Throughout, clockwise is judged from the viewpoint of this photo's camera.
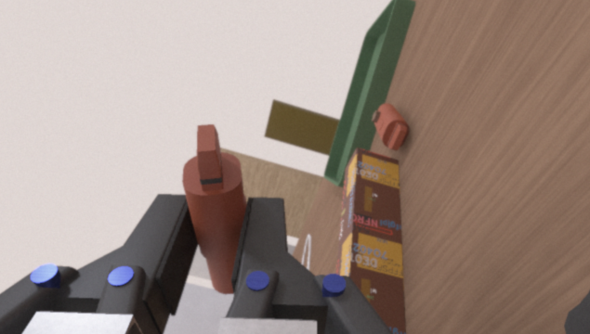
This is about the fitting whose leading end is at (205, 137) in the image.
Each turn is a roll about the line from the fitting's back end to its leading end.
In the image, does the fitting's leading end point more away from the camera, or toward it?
toward
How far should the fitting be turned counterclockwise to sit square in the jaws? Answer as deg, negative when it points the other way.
-13
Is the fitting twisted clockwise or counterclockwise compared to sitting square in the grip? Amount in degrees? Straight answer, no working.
13° counterclockwise
